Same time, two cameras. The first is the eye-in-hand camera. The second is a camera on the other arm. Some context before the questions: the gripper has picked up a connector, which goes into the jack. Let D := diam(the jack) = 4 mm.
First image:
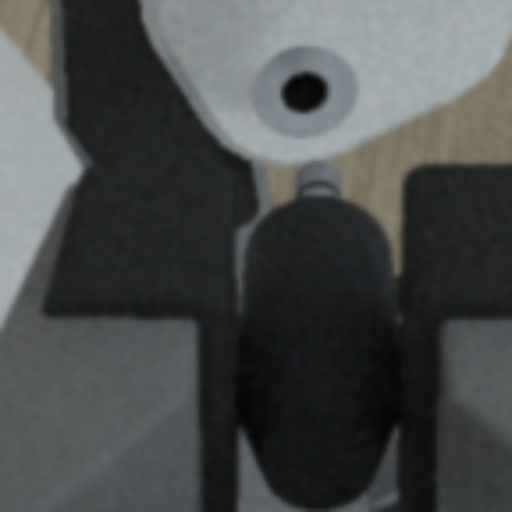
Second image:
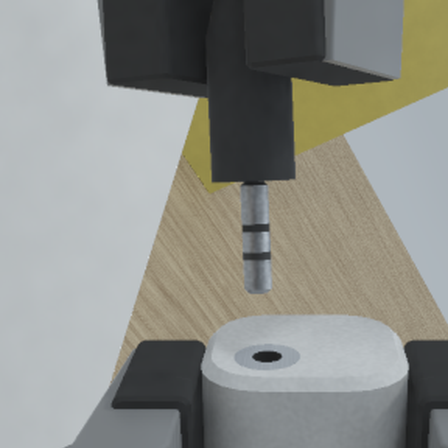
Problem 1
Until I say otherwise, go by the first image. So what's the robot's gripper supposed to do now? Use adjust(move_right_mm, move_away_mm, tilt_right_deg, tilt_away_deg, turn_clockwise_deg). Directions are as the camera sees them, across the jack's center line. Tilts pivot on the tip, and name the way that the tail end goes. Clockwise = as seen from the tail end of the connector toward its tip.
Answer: adjust(0.4, -2.0, 5, 10, 0)
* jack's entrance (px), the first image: (304, 92)
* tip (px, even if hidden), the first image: (318, 177)
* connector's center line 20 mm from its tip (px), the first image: (318, 305)
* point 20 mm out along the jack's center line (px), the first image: (336, 237)
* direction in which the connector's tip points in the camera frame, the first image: [0.01, -0.34, 0.94]
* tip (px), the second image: (258, 292)
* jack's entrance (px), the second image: (267, 356)
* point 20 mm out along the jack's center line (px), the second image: (265, 207)
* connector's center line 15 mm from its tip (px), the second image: (253, 173)
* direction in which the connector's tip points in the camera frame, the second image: [0.04, 1.00, 0.06]
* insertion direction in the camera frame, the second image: [0.00, 0.97, 0.25]
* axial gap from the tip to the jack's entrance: 9 mm
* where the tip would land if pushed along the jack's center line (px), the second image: (259, 362)
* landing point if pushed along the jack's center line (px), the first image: (304, 113)
